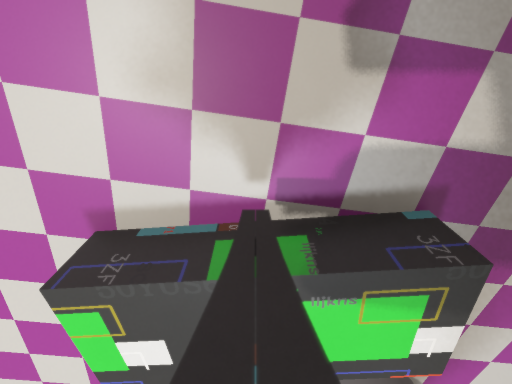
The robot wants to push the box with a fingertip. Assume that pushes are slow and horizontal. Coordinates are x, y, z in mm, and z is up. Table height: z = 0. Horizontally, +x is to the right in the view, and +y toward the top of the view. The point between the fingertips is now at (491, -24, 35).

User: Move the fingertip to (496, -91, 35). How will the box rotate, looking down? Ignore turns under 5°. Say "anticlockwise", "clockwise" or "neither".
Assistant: neither

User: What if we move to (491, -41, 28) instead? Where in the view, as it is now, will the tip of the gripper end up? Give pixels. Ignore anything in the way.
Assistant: (255, 243)

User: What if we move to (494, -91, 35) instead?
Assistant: (262, 321)
